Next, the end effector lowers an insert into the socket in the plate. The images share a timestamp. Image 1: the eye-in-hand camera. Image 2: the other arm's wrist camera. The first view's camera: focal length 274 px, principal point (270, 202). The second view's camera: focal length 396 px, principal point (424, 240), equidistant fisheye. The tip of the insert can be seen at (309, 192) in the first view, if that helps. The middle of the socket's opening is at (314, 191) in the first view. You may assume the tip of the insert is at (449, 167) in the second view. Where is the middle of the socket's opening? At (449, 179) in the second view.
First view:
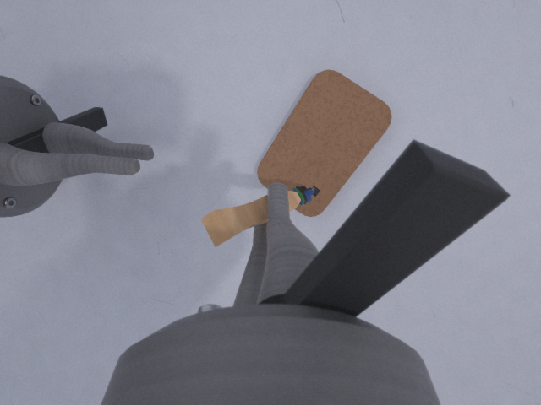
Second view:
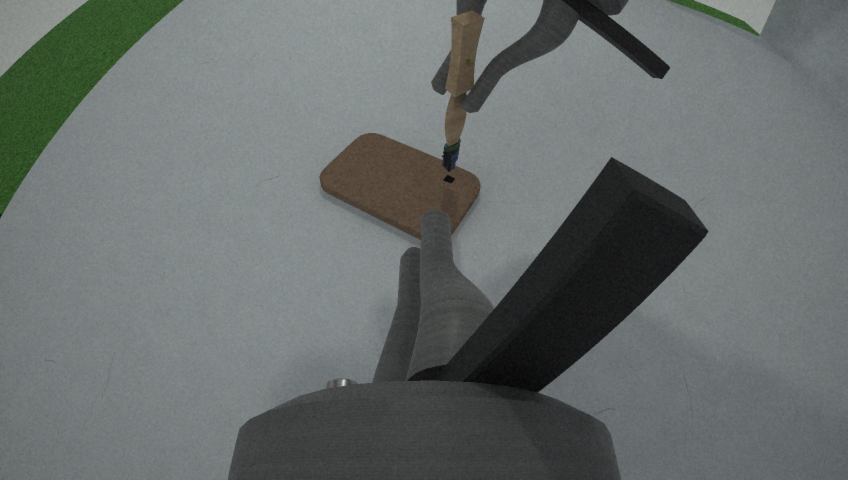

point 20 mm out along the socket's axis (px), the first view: (308, 197)
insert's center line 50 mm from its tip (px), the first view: (266, 208)
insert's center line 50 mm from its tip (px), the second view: (459, 88)
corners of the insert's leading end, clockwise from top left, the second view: (443, 166), (449, 163), (455, 168), (448, 172)
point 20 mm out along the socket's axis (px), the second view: (453, 148)
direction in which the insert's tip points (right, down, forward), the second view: [-0.02, 0.44, 0.90]
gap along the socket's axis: 9.2 mm
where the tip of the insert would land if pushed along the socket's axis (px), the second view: (447, 181)
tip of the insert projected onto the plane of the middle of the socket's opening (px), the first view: (312, 189)
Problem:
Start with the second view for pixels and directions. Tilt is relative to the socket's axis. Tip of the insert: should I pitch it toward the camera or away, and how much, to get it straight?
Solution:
Toward, 9°
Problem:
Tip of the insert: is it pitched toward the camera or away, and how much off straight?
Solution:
Away, 9°
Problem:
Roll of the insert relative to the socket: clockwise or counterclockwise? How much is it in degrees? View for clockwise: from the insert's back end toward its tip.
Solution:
Unclear from this view: somewhere between 37 degrees clockwise and 3 degrees clockwise. I'd look again from closer, or from another side.
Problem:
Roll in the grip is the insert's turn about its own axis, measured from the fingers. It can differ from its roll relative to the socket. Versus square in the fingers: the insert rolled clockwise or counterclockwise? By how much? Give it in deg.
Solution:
Unclear from this view: probably between 29 degrees clockwise and 5 degrees counterclockwise. I'd look again from closer, or from another side.
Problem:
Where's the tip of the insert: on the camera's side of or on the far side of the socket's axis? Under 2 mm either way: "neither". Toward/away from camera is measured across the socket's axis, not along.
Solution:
neither
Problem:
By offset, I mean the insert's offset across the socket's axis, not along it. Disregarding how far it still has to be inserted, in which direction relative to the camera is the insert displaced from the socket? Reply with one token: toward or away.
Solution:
toward
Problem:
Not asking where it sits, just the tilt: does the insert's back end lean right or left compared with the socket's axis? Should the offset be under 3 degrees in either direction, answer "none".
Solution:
none
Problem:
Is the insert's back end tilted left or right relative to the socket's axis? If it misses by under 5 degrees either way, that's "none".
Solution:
none
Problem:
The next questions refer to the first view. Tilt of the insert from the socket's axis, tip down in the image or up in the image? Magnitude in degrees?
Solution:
down, 2 degrees
